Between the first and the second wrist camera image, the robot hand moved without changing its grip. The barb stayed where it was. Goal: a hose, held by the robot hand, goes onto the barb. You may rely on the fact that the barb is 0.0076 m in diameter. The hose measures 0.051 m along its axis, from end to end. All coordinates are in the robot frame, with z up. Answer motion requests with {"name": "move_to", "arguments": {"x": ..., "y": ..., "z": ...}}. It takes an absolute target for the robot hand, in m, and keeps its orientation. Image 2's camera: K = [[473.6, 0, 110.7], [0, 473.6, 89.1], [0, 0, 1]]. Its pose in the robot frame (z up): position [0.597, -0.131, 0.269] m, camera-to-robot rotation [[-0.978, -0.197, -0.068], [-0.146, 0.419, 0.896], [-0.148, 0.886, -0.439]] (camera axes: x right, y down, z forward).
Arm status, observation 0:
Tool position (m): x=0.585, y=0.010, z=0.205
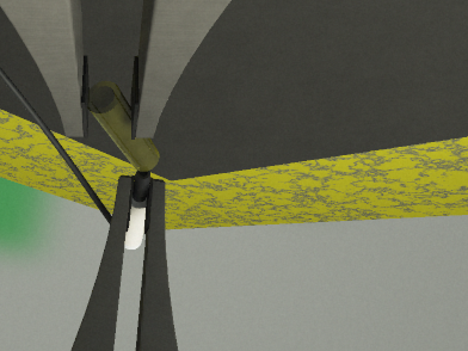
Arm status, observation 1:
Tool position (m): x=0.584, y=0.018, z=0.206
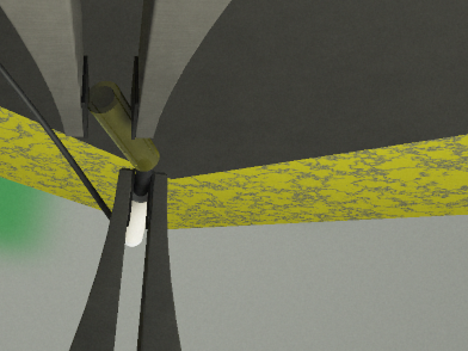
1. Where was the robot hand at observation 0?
x=0.585, y=0.010, z=0.205

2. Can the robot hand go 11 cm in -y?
{"name": "move_to", "arguments": {"x": 0.584, "y": -0.092, "z": 0.206}}
